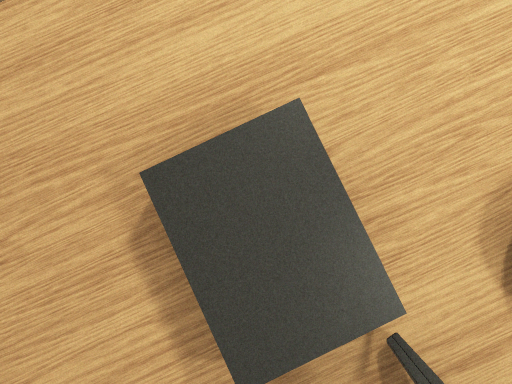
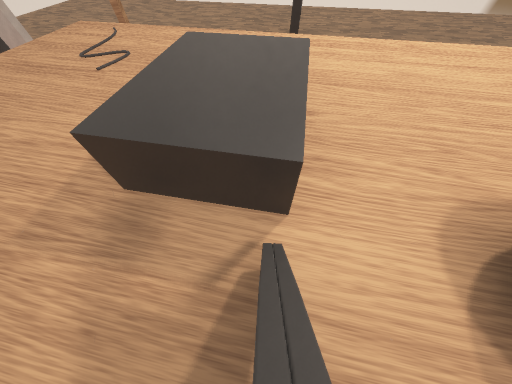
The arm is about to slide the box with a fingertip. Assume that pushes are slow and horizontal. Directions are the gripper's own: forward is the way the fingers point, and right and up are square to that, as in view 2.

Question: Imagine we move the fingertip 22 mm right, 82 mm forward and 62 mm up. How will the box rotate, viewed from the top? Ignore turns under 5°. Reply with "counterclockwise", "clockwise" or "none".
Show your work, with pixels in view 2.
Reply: The push goes from [271, 251] to [290, 154].
In view 2, it goes mostly up.
The center of mass is at [227, 105]. Projected to the push's height, it's at [230, 121].
The push's line passes right of the center of mass.
Pushing up, right of the center of mass, turns it counterclockwise.
Answer: counterclockwise

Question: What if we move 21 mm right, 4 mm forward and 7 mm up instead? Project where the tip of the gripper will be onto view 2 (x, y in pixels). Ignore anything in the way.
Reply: [300, 240]

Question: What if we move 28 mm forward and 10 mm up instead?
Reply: [270, 222]

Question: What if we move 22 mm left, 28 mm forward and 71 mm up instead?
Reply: [245, 150]
